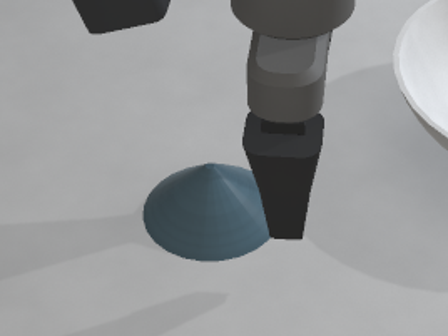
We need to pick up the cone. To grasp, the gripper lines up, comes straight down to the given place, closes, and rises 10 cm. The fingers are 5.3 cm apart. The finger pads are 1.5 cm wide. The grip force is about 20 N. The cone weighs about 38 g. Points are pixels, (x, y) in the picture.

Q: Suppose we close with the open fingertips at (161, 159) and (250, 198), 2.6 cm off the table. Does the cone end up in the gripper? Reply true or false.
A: false
